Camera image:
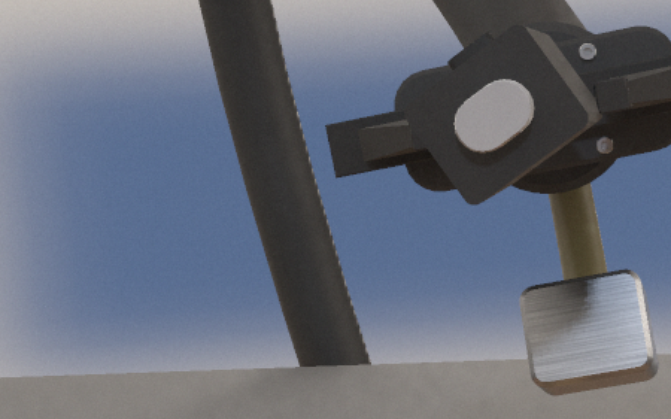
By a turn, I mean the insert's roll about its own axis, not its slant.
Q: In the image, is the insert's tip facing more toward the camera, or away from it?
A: toward
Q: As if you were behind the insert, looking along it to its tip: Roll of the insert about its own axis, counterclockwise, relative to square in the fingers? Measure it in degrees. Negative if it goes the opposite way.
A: -25
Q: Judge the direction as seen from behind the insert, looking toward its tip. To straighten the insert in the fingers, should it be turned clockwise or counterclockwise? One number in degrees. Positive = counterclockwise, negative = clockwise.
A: +25
